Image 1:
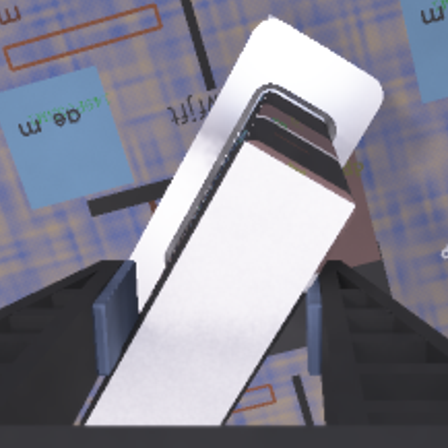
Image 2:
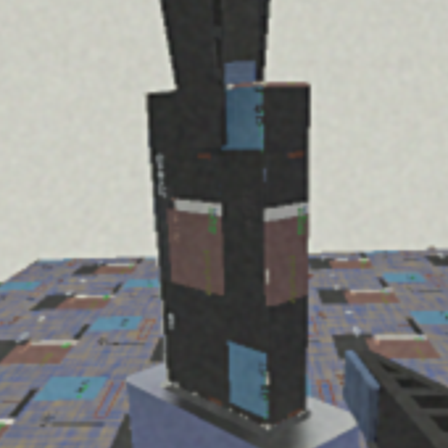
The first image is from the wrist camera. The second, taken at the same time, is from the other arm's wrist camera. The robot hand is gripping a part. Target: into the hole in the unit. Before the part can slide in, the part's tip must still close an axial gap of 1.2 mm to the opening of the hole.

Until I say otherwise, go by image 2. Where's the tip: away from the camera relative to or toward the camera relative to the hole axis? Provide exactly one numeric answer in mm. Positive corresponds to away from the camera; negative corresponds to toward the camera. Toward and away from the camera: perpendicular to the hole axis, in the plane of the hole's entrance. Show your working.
Tip at [233, 395], hole at [231, 397]
Gap along the axis ≈ 1.2 mm
Pushed straight in, it lands at [233, 397]
Its miss has a component of 0.0 px toward the camera
Scale that way ≈ 1.04 px/mm
Offset = 0.0 / 1.04 = 0.0 mm
Answer: 0.0

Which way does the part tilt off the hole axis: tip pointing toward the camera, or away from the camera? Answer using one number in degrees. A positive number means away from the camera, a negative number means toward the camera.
0

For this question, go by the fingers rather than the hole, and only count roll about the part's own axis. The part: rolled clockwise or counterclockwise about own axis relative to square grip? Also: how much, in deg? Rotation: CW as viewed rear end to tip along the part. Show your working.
Across its tip, its midline runs from [213, 403] to [251, 387]
Square in the fingers, that would run from [225, 405] to [240, 385]
So it's rolled about 30° clockwise
Answer: 30° clockwise
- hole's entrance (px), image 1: [248, 196]
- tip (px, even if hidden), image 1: [247, 195]
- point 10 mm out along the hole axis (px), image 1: [246, 202]
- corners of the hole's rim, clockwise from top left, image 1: [265, 84], [335, 125], [231, 299], [165, 263]
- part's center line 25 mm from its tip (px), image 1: [242, 212]
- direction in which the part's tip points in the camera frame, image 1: [0.00, -0.29, 0.96]
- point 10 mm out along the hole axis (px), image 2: [230, 375]
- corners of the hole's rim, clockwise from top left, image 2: [160, 384], [203, 368], [312, 413], [267, 435]
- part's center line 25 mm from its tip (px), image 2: [231, 337]
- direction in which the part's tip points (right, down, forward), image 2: [0.04, 0.93, 0.36]
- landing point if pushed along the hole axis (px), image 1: [247, 194]
